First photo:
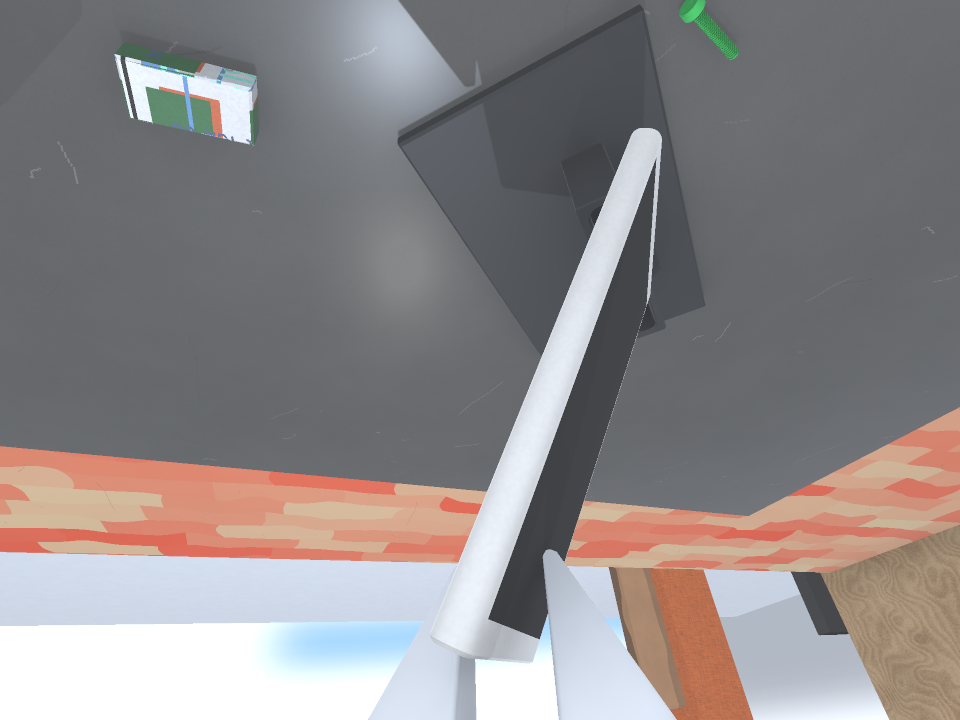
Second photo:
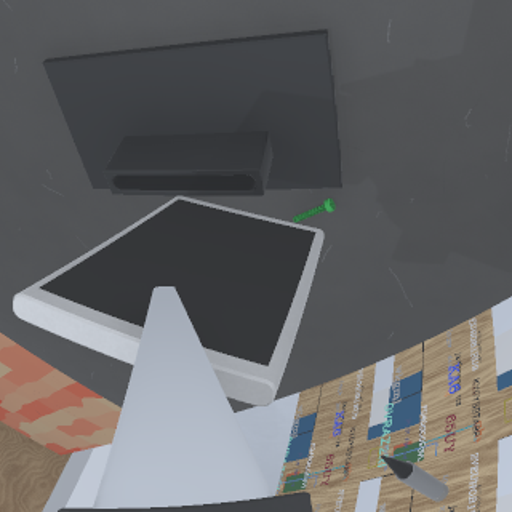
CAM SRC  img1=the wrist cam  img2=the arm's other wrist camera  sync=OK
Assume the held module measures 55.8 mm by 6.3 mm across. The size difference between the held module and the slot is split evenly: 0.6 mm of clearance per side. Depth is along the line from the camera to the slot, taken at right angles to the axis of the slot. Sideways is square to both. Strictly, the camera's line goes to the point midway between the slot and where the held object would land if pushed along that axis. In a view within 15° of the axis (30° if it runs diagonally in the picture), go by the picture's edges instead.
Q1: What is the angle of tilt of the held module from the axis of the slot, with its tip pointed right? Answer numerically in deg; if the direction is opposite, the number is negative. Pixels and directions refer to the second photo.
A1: 10
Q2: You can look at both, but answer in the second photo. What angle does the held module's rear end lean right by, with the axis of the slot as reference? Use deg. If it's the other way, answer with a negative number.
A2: -10
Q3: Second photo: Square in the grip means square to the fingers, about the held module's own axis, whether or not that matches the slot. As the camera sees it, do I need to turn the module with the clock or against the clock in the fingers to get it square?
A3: with
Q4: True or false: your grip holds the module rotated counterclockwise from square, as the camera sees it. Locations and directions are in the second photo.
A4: True
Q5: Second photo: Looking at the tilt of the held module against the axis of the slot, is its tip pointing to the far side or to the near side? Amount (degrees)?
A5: 28 degrees to the far side
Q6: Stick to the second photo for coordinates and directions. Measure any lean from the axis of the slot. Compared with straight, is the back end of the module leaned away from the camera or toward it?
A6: Toward the camera
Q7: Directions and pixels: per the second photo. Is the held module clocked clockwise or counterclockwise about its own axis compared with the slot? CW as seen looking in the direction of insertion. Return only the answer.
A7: clockwise
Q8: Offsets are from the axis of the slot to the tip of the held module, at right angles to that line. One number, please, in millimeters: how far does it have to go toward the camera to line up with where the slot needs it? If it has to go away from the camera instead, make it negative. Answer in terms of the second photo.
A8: -4.2 mm
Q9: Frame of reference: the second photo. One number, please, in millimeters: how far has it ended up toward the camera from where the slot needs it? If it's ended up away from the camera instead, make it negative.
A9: +4.2 mm
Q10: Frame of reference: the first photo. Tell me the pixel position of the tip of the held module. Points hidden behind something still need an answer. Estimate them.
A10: [642, 227]
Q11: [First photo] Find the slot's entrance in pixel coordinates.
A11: [627, 277]
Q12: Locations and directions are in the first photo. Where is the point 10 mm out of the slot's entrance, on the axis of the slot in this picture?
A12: [635, 300]
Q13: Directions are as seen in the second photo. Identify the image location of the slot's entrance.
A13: [180, 183]
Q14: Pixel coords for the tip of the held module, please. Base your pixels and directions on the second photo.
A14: [247, 220]
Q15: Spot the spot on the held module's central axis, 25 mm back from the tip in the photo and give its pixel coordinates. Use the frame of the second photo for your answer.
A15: [230, 241]
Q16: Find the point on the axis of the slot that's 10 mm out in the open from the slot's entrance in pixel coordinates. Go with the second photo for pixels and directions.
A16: [172, 202]
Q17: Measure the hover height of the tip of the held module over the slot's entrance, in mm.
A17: 11.3
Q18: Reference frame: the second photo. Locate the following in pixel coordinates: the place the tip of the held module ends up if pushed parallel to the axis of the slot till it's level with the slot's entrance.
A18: [252, 198]
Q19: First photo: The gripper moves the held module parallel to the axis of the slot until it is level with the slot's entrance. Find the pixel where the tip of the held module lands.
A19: [630, 200]
